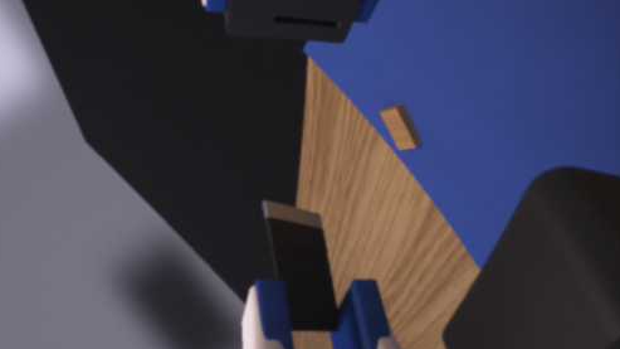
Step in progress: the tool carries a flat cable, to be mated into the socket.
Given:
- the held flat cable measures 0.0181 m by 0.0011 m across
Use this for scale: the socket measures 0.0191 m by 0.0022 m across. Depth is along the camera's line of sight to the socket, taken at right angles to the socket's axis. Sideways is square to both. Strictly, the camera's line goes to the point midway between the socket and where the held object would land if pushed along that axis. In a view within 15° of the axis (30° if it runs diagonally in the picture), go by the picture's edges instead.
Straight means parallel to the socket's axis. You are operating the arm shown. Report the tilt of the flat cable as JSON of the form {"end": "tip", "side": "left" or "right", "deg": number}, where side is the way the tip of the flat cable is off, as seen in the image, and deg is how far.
{"end": "tip", "side": "left", "deg": 5}
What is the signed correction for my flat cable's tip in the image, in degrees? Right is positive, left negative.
5°
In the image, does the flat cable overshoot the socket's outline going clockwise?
Yes.
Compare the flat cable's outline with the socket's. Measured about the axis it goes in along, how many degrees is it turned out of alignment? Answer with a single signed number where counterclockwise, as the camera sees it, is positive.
-30 degrees
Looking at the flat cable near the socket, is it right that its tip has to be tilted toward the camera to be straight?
Yes
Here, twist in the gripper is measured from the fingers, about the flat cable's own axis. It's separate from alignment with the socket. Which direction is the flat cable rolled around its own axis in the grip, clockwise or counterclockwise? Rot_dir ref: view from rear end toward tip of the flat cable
clockwise
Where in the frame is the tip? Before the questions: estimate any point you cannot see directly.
(292, 208)
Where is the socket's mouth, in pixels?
(307, 22)
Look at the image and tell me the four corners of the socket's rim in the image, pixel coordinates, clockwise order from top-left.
(275, 17), (339, 23), (337, 27), (274, 22)
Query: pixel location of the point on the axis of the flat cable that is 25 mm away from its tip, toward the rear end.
(311, 311)
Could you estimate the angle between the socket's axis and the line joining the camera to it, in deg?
47°
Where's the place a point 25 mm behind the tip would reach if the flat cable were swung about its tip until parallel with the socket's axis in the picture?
(300, 313)
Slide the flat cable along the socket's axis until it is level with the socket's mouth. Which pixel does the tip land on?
(267, 26)
